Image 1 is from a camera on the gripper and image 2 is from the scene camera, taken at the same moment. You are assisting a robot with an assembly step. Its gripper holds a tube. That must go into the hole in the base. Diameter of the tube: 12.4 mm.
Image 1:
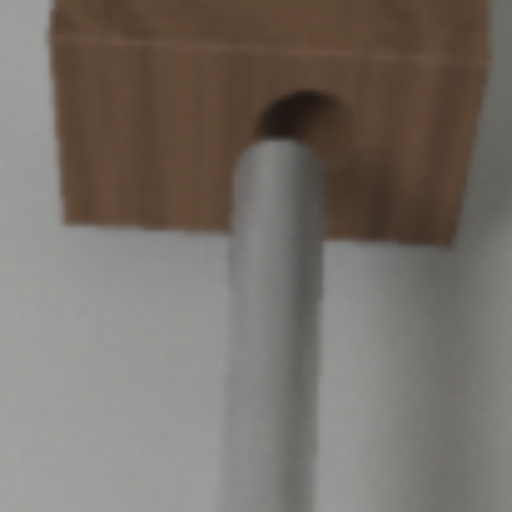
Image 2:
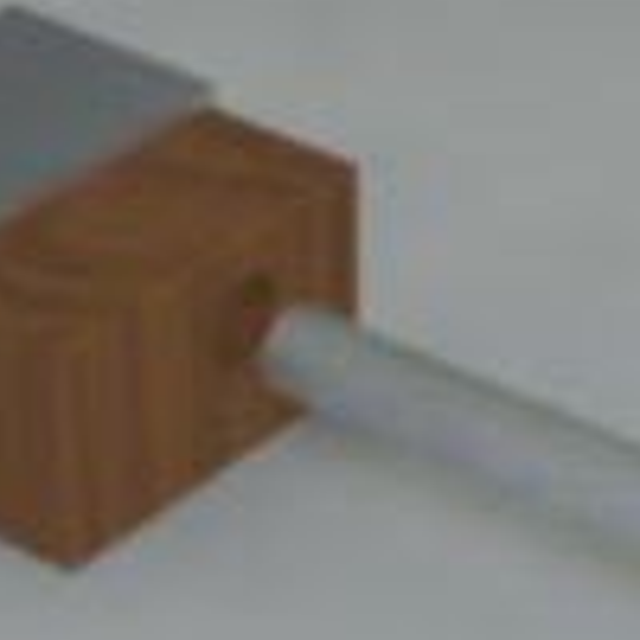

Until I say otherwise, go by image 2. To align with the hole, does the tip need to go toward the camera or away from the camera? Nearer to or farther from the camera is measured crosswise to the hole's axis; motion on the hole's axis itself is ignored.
away
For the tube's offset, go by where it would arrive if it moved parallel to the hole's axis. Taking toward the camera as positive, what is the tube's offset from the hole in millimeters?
3.9 mm
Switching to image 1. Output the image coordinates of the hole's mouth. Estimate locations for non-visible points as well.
x=308, y=133
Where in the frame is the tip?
x=280, y=175
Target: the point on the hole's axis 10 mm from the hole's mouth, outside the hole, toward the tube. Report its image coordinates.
x=305, y=187
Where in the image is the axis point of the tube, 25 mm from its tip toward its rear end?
x=273, y=319
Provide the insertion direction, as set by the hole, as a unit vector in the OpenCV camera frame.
[0.07, -0.88, 0.47]
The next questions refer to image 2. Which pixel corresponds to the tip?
x=291, y=347
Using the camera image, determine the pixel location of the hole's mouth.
x=250, y=323
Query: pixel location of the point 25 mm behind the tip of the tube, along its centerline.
x=442, y=412
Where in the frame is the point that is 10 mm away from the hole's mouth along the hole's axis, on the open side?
x=309, y=348
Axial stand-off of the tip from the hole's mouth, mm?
9.9 mm
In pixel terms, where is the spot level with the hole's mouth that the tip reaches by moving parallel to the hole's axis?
x=233, y=322
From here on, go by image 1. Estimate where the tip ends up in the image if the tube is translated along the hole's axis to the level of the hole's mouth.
x=283, y=122
